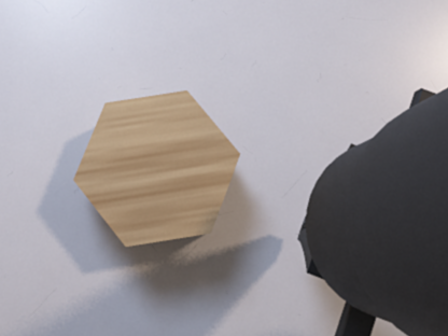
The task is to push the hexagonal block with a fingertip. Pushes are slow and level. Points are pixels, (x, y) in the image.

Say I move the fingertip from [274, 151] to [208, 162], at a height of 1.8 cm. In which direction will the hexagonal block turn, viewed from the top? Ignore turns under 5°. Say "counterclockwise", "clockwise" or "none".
none
